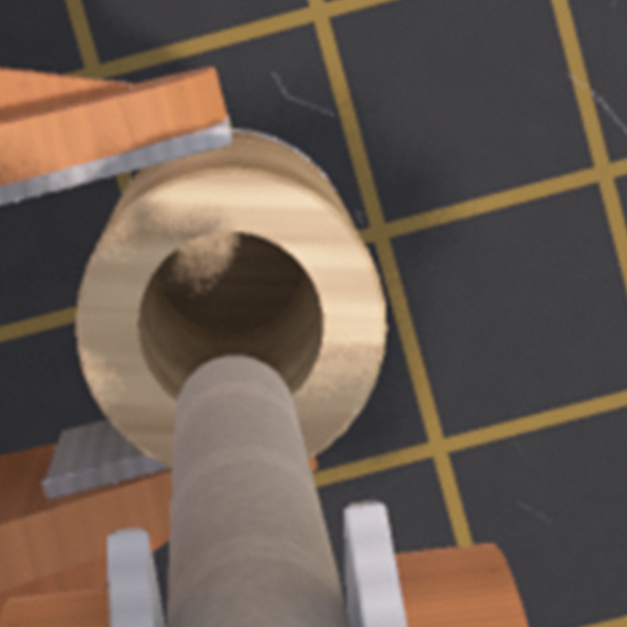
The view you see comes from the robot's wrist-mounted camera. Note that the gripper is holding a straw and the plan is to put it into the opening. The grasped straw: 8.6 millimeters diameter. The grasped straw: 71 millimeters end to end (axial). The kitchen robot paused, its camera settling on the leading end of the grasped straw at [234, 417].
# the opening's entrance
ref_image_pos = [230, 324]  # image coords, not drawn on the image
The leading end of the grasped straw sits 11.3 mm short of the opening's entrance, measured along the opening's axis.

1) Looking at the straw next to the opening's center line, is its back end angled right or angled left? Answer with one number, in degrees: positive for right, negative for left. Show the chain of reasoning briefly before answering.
Tip at [234, 417]
30 mm back along its center line: [251, 572]
If it were straight, that would be at [238, 579]
The difference has a component of 13.3 px right
At about 19.19 px/mm, that's 13.3 / 19.19 = 0.7 mm
Its back end leans asin(0.7 / 30) = 1° that way, so its tip points left
Answer: +1
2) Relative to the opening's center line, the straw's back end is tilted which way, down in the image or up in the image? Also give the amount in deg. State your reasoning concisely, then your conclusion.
Tip at [234, 417]
30 mm back along its center line: [251, 572]
If it were straight, that would be at [238, 579]
The difference has a component of 7.1 px up in the image
At about 19.5 px/mm, that's 7.1 / 19.5 = 0.4 mm
Its back end leans asin(0.4 / 30) = 1° that way, so its tip points down in the image
Answer: up, 1°
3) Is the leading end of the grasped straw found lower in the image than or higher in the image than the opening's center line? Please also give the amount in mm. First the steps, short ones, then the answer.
Tip at [234, 417], opening at [230, 324]
Gap along the axis ≈ 11.3 mm
Pushed straight in, it lands at [234, 377]
Its miss has a component of 52.2 px down in the image
Scale that way ≈ 12.77 px/mm
Offset = 52.2 / 12.77 = 4.1 mm
Answer: lower, 4.1 mm
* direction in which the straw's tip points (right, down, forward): [-0.01, 0.05, 1.00]
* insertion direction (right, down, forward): [0.01, 0.04, 1.00]
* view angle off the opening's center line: 12°
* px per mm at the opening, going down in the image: 12.7
